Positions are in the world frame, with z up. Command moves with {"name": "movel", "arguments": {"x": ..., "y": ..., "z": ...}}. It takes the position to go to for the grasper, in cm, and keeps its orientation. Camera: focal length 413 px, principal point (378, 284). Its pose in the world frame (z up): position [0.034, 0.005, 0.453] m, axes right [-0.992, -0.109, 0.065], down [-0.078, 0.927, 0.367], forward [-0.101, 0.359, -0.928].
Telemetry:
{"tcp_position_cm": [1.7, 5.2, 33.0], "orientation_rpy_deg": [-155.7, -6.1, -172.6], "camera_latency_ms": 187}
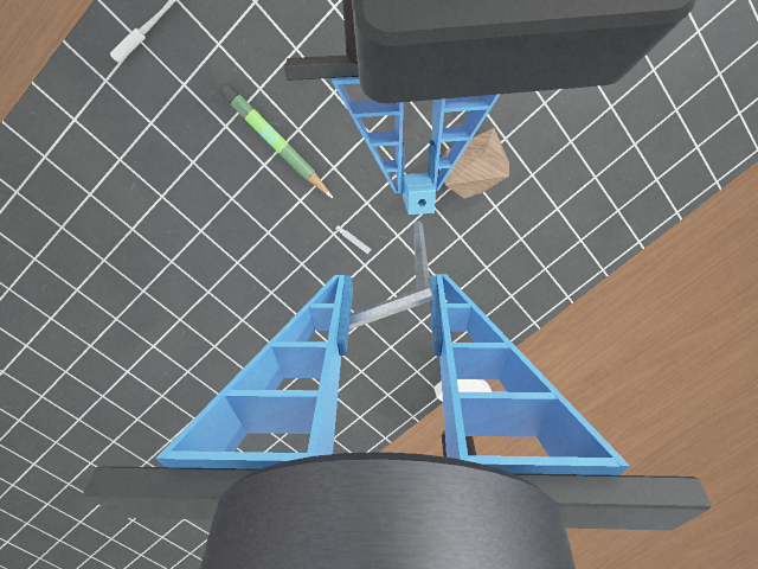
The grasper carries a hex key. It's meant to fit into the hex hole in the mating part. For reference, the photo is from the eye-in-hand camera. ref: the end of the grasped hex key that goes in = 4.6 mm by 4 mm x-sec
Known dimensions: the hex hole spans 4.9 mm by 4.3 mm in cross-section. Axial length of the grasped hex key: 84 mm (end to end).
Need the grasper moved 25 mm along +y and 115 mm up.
{"name": "movel", "arguments": {"x": 1.7, "y": 7.7, "z": 44.5}}
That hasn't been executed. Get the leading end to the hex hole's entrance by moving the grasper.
{"name": "movel", "arguments": {"x": 1.2, "y": 4.5, "z": 30.8}}
